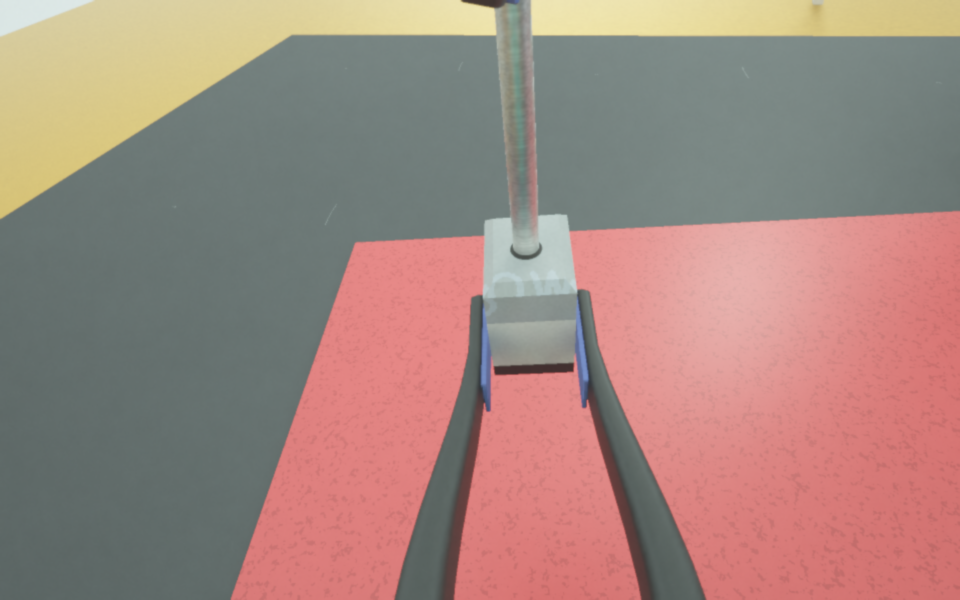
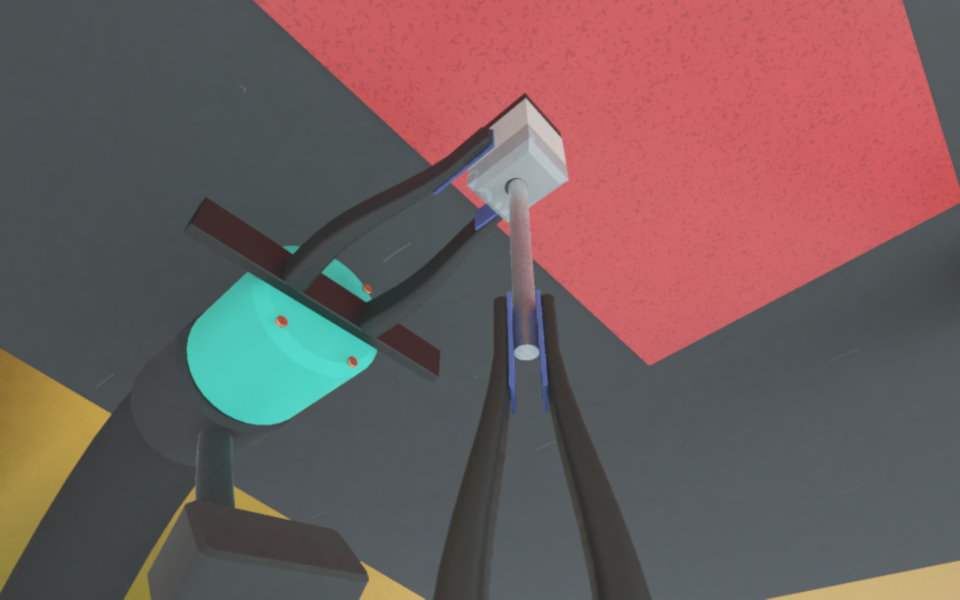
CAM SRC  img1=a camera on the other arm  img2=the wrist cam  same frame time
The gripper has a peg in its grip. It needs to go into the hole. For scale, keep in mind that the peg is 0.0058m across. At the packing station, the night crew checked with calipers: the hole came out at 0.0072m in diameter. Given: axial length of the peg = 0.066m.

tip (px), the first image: (526, 246)
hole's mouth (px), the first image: (526, 248)
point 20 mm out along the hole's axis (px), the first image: (521, 173)
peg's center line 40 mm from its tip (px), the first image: (516, 72)
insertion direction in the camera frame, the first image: [0.10, 0.66, 0.74]
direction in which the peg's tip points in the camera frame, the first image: [0.10, 0.66, 0.74]
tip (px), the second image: (517, 186)
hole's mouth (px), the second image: (515, 187)
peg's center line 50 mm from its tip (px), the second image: (523, 302)
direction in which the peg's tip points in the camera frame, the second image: [0.02, -0.72, 0.69]
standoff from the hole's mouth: 0.02 cm
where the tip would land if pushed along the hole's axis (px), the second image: (517, 186)
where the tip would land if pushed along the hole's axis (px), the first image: (526, 246)
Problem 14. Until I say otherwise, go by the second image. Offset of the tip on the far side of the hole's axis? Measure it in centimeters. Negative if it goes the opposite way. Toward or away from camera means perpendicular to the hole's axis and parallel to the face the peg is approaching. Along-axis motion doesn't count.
-0.04
